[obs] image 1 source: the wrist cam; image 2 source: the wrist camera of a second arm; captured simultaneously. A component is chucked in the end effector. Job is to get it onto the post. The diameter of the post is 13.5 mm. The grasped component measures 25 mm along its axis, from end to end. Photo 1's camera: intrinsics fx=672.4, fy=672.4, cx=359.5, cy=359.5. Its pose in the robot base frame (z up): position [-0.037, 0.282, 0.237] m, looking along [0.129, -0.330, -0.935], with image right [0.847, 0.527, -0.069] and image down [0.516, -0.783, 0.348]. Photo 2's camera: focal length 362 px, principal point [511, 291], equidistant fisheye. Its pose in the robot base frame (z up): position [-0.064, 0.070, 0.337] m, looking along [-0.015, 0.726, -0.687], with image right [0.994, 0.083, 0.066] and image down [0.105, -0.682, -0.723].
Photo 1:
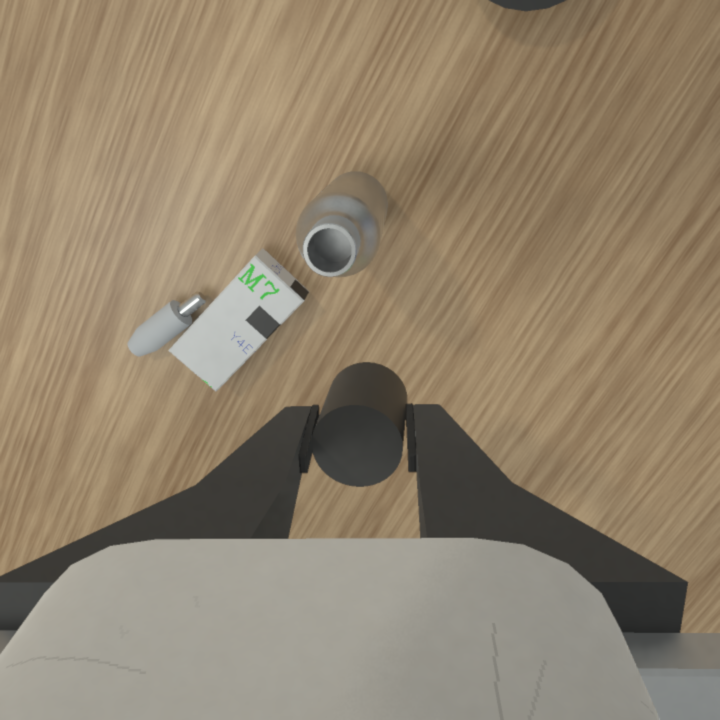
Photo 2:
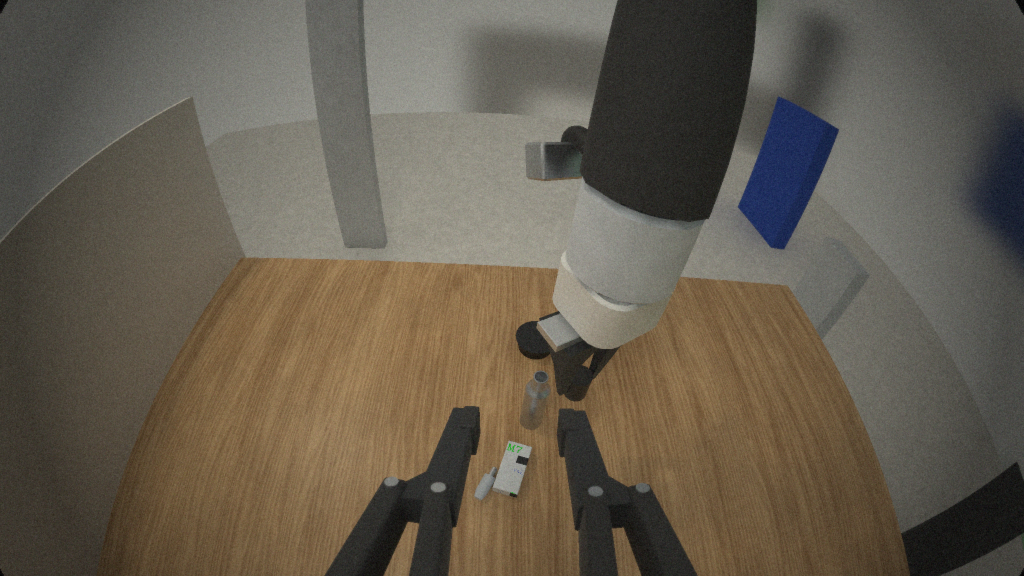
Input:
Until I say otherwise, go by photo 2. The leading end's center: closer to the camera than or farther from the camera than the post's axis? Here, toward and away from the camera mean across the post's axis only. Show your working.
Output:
Photo 2: leading end at [574, 391], post at [541, 376]
Photo 1: leading end at [368, 398], post at [329, 250]
Let g be the gap along the axis, d the offset away from photo 2's camera, and s the offset to the right in photo 2
s ≈ 30.7 mm
In photo 2 it looks -5.7 mm out along the axis: 0.56 g + 0.83 d - 0.07 s = -5.7
In photo 1 it looks 25.7 mm out along the axis: 0.22 g - 0.94 d + 0.27 s = 25.7
Solving: g = 15.7 mm, d = -14.9 mm
Answer: closer

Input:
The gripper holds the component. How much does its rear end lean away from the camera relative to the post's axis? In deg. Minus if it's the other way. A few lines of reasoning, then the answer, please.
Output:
Leading end at [574, 391]
20 mm back along its center line: [579, 378]
If it were straight, that would be at [580, 378]
The difference has a component of 0.7 px closer to the camera
At about 1.07 px/mm, that's 0.7 / 1.07 = 0.7 mm
Its rear end leans asin(0.7 / 20) = 2° that way, so its leading end points farther from the camera
Answer: -2

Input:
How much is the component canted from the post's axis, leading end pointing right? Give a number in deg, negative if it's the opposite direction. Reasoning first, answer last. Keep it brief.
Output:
Leading end at [574, 391]
20 mm back along its center line: [579, 378]
If it were straight, that would be at [580, 378]
The difference has a component of 0.5 px left
At about 1.3 px/mm, that's 0.5 / 1.3 = 0.4 mm
Its rear end leans asin(0.4 / 20) = 1° that way, so its leading end points right
Answer: 1
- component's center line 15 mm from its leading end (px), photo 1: [361, 426]
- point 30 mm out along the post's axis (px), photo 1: [312, 279]
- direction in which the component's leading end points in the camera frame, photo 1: [0.11, -0.35, 0.93]
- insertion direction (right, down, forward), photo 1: [0.07, -0.35, 0.93]
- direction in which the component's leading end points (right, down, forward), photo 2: [-0.04, 0.71, 0.70]
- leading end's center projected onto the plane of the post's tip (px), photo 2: [571, 400]
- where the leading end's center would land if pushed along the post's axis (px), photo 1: [371, 374]
